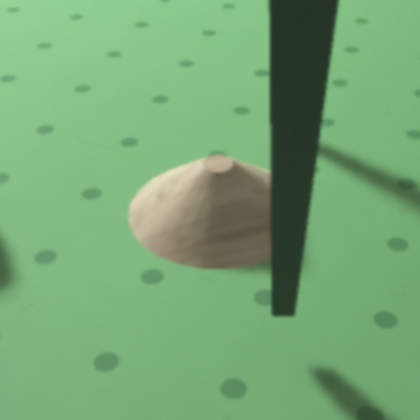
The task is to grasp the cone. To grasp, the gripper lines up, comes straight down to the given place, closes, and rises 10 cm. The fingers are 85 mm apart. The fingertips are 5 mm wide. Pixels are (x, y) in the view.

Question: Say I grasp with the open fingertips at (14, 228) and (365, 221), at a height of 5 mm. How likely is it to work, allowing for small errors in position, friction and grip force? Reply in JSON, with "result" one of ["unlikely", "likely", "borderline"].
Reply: {"result": "unlikely"}
